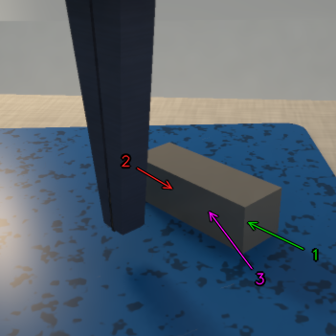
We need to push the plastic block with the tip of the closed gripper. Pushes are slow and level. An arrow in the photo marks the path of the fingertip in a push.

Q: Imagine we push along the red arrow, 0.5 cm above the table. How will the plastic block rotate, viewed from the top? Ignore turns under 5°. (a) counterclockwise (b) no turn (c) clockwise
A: b
